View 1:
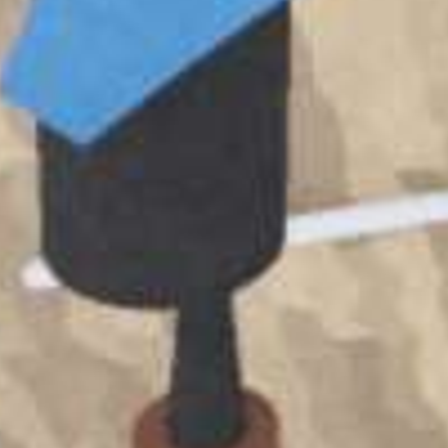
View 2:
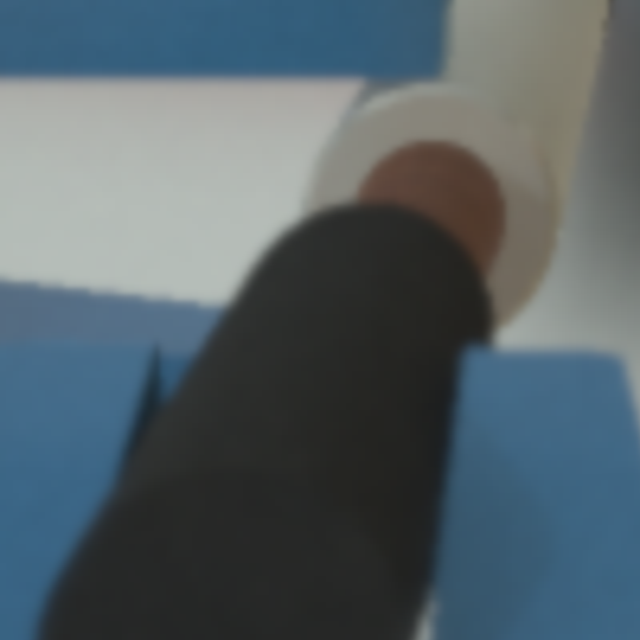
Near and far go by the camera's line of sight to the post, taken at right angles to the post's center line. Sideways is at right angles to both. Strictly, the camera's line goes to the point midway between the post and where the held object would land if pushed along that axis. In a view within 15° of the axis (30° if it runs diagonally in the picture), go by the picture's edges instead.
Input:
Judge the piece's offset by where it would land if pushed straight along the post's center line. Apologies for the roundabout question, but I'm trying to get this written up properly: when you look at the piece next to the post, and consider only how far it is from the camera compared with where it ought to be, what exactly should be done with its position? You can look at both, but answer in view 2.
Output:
Move it farther from the camera
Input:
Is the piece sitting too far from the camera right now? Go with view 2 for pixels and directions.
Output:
No
